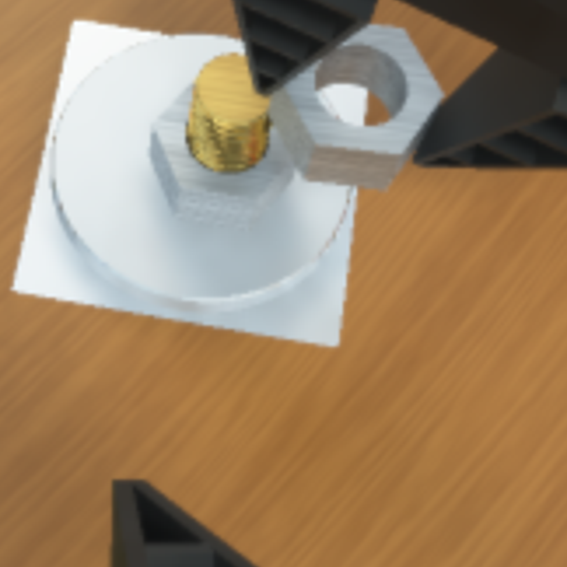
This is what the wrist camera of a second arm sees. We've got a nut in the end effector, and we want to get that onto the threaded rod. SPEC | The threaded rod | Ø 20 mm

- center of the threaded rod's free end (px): x=237, y=87
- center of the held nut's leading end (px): x=347, y=123
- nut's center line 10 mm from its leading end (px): x=355, y=101
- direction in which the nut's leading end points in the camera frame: [0.04, 0.51, 0.86]
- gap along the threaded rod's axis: 3.3 mm
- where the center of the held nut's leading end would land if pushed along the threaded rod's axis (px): x=345, y=130
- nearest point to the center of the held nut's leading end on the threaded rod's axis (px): x=238, y=79
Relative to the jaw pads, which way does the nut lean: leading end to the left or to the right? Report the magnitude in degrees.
11.8° right
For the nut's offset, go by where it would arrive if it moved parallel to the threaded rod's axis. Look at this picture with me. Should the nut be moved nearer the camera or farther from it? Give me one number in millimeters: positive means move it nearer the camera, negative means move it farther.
-3.9 mm
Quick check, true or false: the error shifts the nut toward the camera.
True
